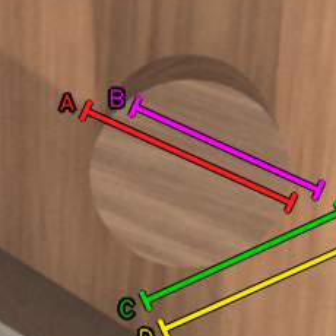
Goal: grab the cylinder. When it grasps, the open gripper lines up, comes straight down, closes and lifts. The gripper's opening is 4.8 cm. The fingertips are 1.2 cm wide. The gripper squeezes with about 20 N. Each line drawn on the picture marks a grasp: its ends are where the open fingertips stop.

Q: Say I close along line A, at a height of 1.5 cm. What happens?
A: It's held firmly, and lifts cleanly.
